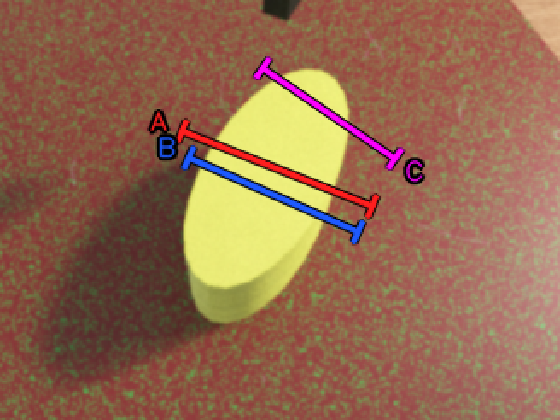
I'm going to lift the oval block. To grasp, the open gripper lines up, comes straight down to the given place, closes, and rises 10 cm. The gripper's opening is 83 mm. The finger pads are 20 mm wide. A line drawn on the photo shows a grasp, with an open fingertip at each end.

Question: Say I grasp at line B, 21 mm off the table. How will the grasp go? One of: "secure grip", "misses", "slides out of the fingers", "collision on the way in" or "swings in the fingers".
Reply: secure grip
